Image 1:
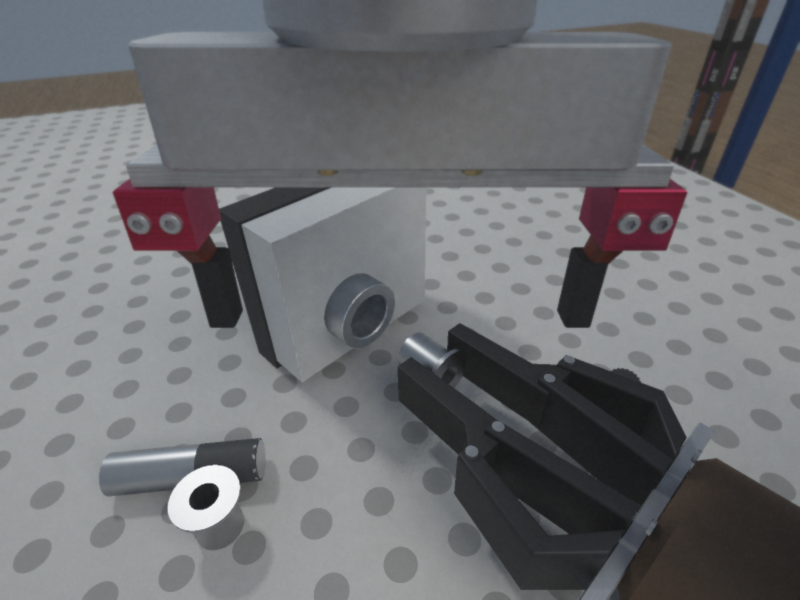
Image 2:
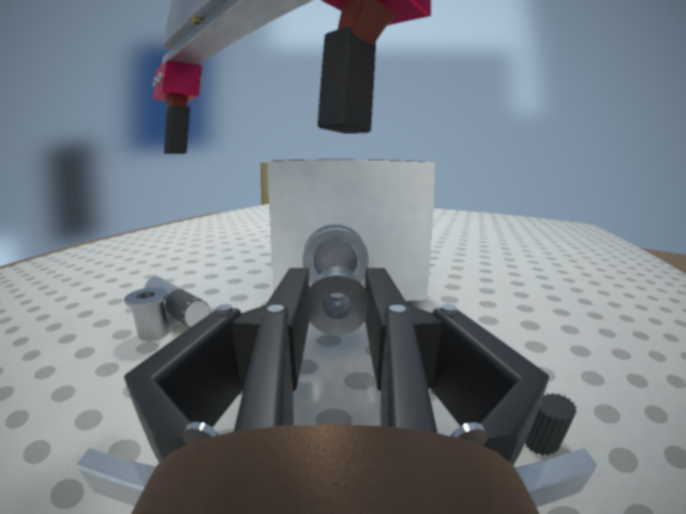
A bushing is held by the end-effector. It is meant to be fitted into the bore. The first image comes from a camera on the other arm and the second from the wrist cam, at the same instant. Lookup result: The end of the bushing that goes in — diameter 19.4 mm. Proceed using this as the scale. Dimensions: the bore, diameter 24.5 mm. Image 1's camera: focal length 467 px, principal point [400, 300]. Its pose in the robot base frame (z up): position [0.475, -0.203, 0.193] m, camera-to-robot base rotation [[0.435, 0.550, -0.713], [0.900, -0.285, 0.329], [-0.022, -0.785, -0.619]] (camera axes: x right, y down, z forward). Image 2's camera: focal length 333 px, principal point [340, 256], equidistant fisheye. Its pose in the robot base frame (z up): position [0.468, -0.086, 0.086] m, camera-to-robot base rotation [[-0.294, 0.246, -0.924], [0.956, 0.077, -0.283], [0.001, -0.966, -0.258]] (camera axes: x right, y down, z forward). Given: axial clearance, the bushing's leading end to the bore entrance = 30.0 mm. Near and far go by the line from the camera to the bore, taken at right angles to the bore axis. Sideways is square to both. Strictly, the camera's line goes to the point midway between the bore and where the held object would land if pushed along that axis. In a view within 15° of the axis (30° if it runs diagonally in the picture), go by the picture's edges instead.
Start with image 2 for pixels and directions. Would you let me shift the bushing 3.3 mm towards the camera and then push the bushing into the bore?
No. Tilt the bushing's rear end 2.0 degrees right, pivoting on its leading end. Then make that move, and slide it straight in.
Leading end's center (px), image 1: [412, 349]
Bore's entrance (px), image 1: [370, 317]
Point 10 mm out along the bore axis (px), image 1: [383, 325]
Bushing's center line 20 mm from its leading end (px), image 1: [442, 371]
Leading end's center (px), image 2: [337, 286]
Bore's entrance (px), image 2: [335, 261]
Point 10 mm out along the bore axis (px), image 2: [336, 267]
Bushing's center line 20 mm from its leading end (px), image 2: [337, 302]
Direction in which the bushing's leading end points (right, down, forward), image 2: [-0.01, -0.26, 0.97]
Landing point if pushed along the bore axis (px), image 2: [335, 267]
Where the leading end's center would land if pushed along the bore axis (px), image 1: [370, 322]
